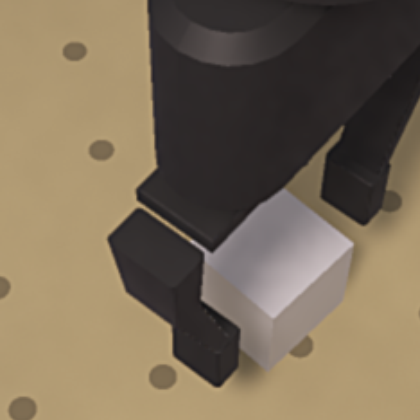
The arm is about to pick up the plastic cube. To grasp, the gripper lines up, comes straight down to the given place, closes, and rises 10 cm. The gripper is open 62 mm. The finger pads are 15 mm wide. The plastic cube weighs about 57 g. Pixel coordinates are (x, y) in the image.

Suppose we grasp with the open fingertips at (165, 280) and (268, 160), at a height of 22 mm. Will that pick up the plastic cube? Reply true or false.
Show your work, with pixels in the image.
Way in: clear.
The fingers overlap it by 18 mm from their tips.
They only catch its edge, so the first finger pushes it aside.
Answer: false
